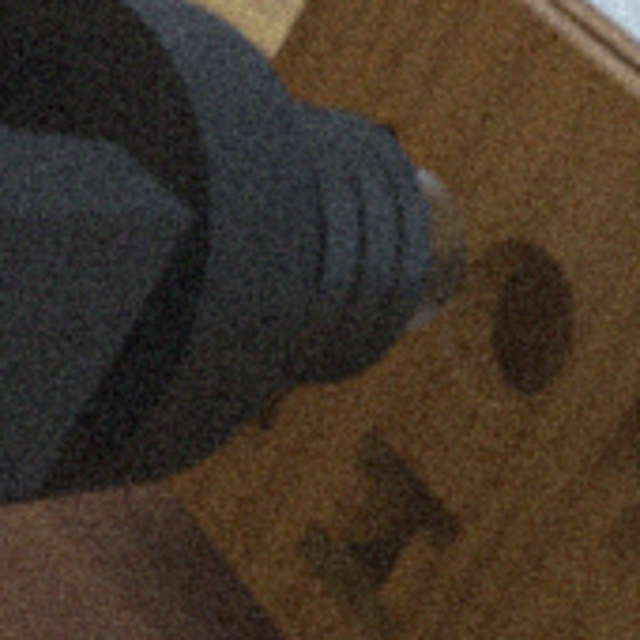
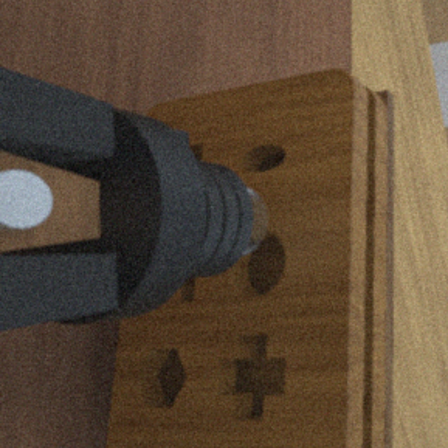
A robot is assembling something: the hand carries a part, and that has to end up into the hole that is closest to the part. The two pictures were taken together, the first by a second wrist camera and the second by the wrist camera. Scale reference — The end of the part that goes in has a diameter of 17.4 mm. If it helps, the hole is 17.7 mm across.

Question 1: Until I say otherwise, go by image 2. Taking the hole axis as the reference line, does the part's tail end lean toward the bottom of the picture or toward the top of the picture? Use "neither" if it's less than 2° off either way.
Down

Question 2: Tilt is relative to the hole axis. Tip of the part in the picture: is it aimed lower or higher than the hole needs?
higher

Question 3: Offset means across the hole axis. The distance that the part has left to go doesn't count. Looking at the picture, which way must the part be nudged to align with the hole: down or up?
Down

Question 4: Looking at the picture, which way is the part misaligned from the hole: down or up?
Up

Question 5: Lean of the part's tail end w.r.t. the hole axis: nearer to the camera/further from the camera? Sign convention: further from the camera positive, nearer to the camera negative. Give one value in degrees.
-2

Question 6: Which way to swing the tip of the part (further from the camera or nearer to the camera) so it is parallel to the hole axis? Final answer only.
Nearer

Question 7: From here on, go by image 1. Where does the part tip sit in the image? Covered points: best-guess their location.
(401, 249)

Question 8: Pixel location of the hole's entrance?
(508, 322)

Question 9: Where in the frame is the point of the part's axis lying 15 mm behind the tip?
(283, 244)

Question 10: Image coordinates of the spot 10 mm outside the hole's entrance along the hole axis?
(434, 317)

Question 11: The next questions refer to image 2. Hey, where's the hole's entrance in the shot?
(256, 263)

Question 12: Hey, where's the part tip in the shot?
(241, 221)

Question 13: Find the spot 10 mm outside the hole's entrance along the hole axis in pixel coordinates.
(228, 259)

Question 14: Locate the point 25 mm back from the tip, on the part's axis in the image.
(153, 216)

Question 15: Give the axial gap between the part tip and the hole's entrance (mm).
8.7

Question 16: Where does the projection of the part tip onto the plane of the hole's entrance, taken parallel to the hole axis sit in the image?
(265, 227)

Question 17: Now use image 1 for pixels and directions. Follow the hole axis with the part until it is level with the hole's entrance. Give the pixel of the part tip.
(466, 258)

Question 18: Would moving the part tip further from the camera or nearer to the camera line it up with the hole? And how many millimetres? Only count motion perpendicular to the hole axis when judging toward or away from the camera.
7.4 mm nearer

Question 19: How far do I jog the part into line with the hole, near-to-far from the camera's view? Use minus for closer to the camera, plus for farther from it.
-7.4 mm
